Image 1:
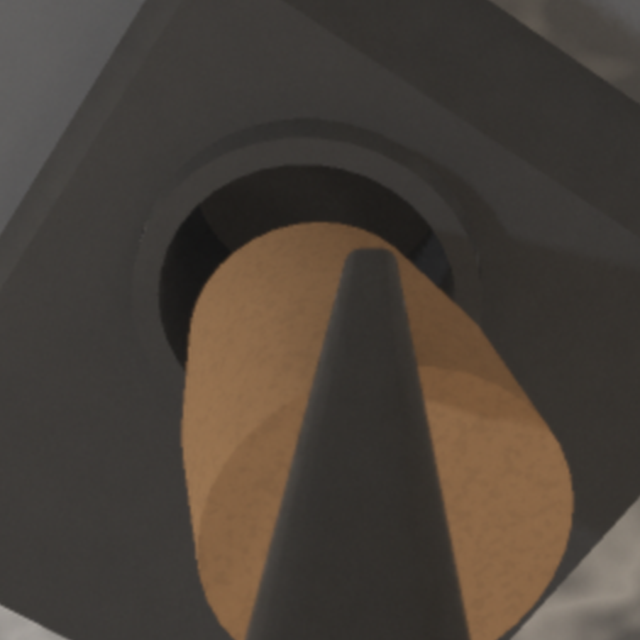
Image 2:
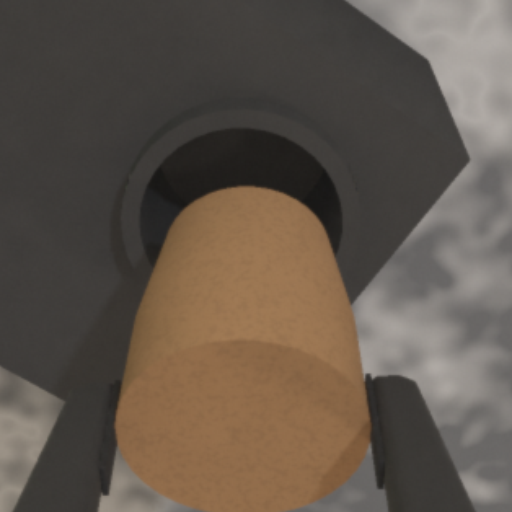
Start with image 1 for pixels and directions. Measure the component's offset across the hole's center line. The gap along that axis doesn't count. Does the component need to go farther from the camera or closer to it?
Farther from the camera, by 1 mm.

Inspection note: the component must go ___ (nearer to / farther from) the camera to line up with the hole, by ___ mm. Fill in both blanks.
Farther from, 1 mm

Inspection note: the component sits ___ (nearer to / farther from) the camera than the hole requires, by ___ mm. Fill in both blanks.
Nearer to, 1 mm

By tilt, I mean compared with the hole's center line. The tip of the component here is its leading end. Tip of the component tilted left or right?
Left

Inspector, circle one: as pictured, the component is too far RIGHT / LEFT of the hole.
Right
